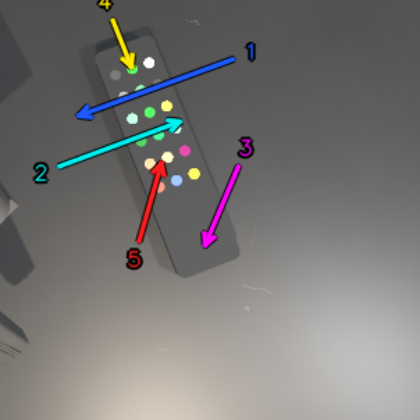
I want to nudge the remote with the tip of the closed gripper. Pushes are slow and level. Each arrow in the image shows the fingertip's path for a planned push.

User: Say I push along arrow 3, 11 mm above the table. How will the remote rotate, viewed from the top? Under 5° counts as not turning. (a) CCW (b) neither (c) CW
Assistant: c
